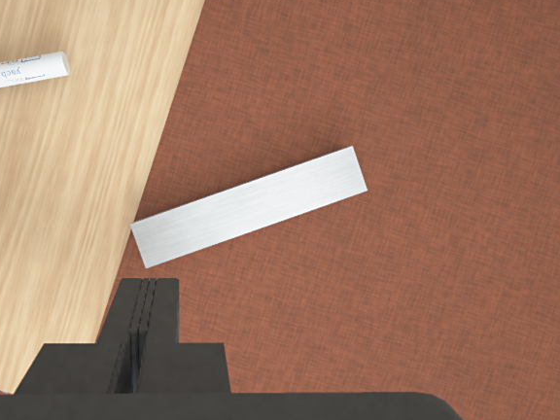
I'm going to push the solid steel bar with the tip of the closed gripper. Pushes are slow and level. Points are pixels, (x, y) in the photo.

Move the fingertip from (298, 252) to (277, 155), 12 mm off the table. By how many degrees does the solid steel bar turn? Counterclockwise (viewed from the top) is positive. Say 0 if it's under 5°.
35
